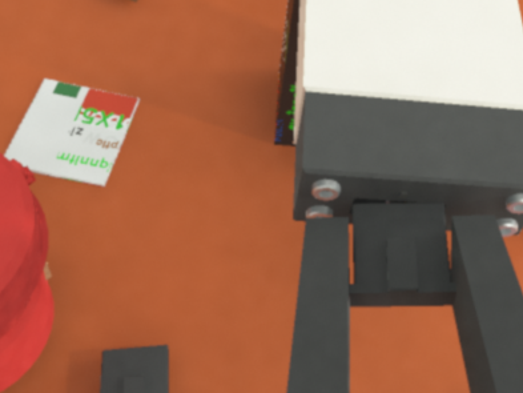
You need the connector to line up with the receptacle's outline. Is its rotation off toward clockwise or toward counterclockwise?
It's off toward counterclockwise.
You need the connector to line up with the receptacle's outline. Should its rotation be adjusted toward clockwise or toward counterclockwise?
It should be adjusted toward clockwise.
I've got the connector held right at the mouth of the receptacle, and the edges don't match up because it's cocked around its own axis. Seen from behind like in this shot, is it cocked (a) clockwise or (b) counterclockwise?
b
